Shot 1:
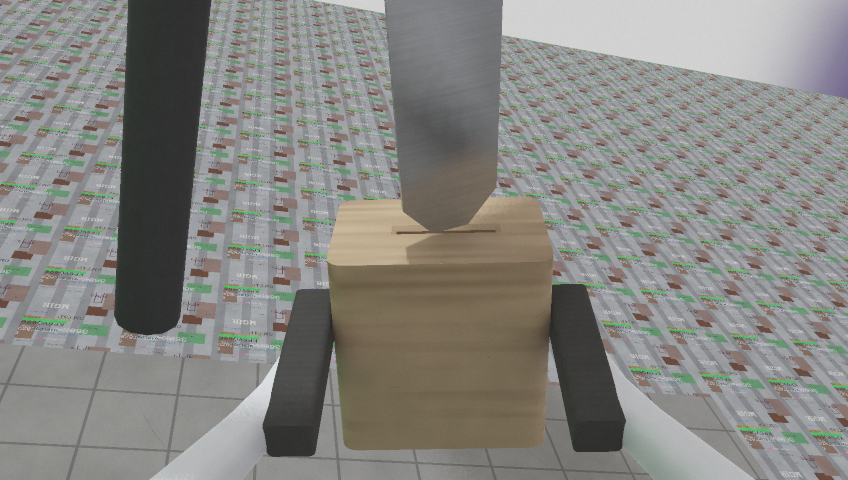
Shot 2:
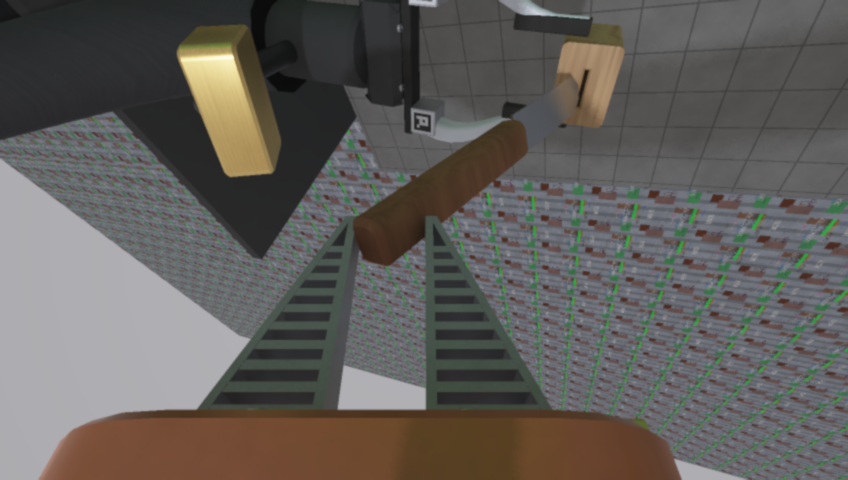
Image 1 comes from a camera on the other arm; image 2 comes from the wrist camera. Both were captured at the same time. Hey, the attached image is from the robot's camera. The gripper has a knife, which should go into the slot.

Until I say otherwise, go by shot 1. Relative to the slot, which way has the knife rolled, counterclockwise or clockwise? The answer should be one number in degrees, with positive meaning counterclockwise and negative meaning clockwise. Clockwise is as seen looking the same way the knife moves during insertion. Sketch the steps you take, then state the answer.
Across its tip, its midline runs from [432, 232] to [467, 223]
Matched to the slot, that would run from [431, 228] to [468, 227]
So it's rolled about 19° counterclockwise
So: 19
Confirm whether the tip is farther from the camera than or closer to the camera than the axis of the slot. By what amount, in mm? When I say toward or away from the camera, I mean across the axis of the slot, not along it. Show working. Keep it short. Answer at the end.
Shot 1: tip at [450, 228], slot at [445, 228]
Shot 2: tip at [577, 91], slot at [581, 89]
Let g be the gap along the axis, d the offset away from shot 1's camera, and s the offset to the right in shot 1
s ≈ 0.8 mm
In shot 1 it looks 0.1 mm out along the axis: 0.9 g + 0.44 d = 0.1
In shot 2 it looks -1.9 mm across the axis (right is positive): 0.99 d - 0.15 s = -1.9
Solving: g = 1.0 mm, d = -1.8 mm
So: Closer, 1.8 mm
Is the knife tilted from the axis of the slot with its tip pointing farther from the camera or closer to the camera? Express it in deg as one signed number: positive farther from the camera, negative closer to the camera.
20
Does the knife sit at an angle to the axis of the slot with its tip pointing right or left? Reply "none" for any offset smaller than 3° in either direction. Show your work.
Tip at [450, 228]
30 mm back along its center line: [447, 100]
If it were straight, that would be at [448, 73]
The difference has a component of 1.3 px left
At about 5.89 px/mm, that's 1.3 / 5.89 = 0.2 mm
Its rear end leans asin(0.2 / 30) = 0° that way
So: none
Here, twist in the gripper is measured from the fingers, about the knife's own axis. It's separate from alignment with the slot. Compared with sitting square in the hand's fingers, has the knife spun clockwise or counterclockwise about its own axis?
Counterclockwise
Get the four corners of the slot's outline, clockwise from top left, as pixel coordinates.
[396, 227], [495, 225], [496, 230], [396, 232]
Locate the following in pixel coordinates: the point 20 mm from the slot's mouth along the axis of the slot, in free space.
[444, 130]
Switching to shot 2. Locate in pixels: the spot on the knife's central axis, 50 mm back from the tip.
[534, 123]
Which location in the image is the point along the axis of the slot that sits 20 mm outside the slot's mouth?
[580, 104]
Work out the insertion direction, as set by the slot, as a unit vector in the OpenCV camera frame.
[0.32, -0.62, 0.71]
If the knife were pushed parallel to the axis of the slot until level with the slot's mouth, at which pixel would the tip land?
[577, 90]
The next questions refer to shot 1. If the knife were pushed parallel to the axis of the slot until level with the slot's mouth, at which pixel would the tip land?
[450, 232]
